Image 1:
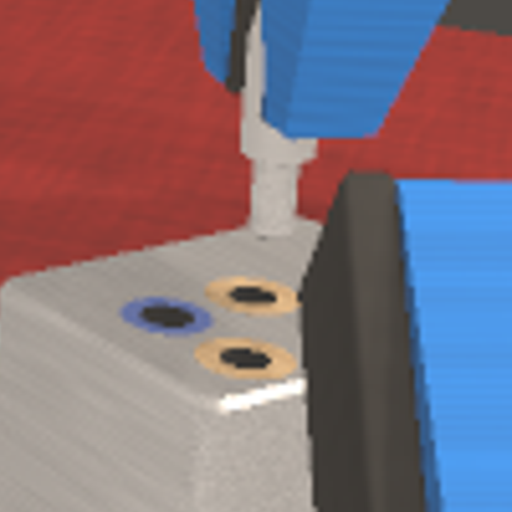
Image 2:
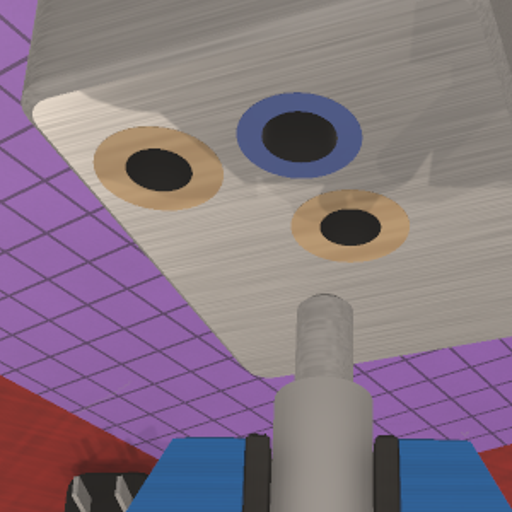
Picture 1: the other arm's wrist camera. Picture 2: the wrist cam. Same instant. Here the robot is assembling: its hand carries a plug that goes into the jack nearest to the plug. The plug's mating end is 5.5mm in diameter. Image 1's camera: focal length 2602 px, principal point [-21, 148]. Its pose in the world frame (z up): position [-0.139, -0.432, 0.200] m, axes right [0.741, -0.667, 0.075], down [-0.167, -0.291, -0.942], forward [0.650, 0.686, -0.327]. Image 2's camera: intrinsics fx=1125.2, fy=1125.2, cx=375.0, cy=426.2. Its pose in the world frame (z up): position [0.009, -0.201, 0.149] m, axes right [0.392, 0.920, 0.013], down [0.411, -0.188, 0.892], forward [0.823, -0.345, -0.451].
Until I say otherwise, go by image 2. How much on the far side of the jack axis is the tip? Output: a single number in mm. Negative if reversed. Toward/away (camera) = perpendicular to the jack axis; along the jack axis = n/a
0.3
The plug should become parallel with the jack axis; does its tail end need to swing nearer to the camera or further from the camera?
further
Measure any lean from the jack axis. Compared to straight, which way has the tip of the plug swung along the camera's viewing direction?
Away from the camera
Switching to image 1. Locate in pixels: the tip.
[270, 235]
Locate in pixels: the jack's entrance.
[252, 296]
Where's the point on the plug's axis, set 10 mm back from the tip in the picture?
[276, 158]
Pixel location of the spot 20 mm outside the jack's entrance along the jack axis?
[270, 144]
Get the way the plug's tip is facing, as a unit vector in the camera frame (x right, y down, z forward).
[-0.04, 0.94, 0.35]
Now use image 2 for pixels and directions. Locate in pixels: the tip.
[325, 305]
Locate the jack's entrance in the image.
[350, 227]
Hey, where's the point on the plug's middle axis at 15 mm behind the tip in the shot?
[322, 440]
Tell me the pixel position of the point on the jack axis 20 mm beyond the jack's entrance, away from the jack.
[351, 402]
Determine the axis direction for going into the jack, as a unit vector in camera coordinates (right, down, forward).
[-0.01, -0.89, 0.45]
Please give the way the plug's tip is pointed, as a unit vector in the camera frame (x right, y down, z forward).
[-0.01, -0.87, 0.49]
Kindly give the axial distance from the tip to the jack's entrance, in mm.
9.1 mm
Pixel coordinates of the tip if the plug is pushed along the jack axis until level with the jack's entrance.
[326, 229]
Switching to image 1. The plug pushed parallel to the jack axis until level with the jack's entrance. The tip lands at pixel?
[262, 303]
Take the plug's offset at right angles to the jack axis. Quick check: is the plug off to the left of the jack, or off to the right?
It's off to the right.
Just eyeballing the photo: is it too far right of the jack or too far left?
It's too far right.
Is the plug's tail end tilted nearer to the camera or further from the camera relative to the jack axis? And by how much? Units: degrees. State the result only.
nearer, 1.5°
